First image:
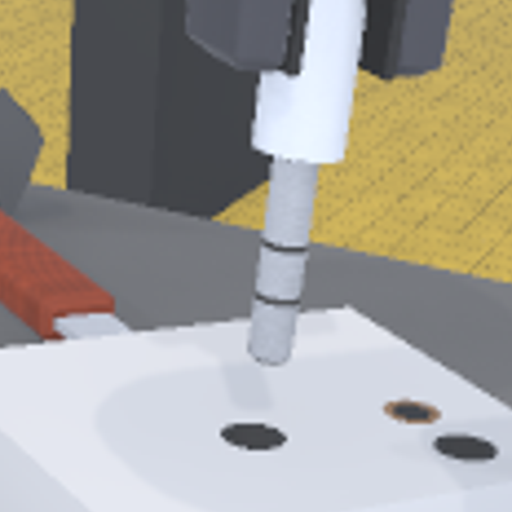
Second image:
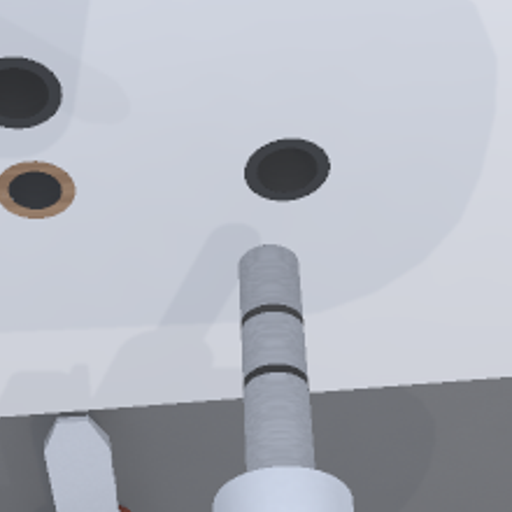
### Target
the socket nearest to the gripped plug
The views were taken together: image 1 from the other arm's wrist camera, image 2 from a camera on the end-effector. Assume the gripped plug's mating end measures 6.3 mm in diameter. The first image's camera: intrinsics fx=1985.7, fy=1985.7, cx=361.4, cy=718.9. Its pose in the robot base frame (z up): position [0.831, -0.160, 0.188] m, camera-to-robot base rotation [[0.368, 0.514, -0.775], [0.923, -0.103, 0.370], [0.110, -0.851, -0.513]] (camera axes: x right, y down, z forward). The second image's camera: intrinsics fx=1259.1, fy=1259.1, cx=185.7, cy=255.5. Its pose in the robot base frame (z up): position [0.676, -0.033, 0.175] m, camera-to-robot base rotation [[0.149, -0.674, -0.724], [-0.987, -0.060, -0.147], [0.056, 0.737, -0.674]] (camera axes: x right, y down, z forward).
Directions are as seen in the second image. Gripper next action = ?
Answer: Swing the gripped plug's back end 3 deg to the right, pivoting on its tip. Move the gripped plug 3.4 mm to the right and 2.5 mm toward the viewer. Then push it straight in.
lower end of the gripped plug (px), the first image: [268, 359]
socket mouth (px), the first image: [253, 436]
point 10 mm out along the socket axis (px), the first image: [259, 370]
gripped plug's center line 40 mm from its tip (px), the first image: [308, 74]
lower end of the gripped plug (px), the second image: [268, 258]
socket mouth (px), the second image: [287, 170]
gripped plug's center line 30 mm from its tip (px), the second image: [282, 504]
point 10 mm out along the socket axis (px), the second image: [297, 236]
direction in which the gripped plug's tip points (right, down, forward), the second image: [0.00, -0.74, 0.67]
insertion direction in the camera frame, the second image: [-0.06, -0.74, 0.67]
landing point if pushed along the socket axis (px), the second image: [259, 190]
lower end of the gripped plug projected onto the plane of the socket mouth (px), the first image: [262, 426]

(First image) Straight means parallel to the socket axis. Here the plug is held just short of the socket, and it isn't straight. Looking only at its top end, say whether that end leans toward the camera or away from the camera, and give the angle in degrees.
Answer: Away from the camera, 2°
